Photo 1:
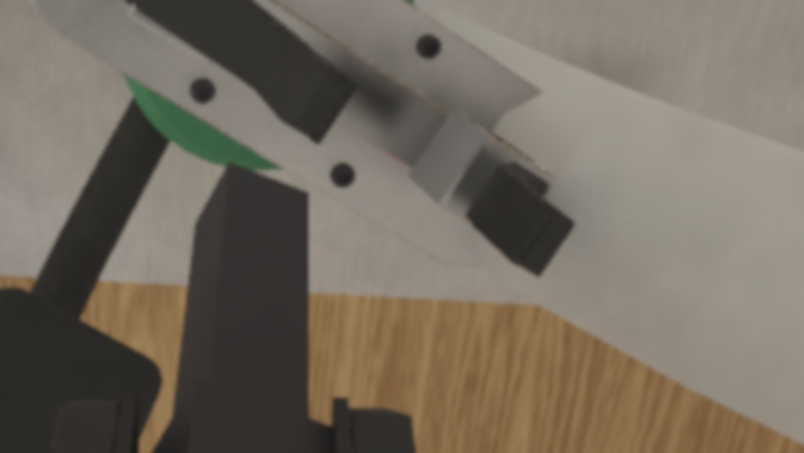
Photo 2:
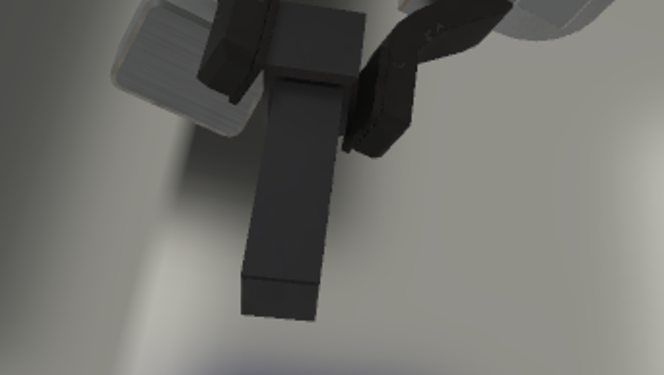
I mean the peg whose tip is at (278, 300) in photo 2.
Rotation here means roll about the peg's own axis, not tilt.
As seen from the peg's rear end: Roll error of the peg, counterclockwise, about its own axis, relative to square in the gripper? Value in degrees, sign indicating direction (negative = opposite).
-23
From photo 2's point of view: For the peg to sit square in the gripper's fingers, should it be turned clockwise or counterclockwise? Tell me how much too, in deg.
clockwise, 23 degrees
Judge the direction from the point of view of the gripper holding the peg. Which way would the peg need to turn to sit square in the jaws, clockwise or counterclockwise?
counterclockwise
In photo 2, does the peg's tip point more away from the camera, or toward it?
toward
